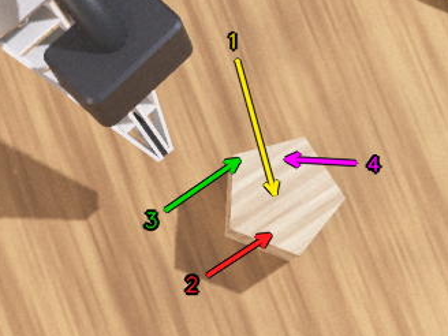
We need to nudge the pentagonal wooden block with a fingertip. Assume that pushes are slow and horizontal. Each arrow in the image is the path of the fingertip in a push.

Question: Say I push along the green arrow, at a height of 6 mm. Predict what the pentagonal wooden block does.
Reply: It slides, and turns clockwise by about 20° (seen from above).

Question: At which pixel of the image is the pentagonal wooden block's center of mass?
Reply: (278, 199)

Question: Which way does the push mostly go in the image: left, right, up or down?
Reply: right

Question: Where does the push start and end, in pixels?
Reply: From (166, 209) to (238, 160)
